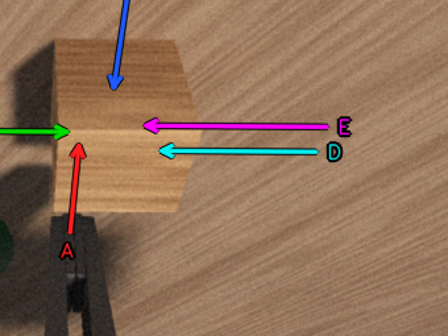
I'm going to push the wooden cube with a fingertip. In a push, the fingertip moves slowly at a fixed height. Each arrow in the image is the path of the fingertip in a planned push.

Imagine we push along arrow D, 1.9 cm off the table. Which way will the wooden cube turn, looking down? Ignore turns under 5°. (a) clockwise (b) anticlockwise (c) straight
c
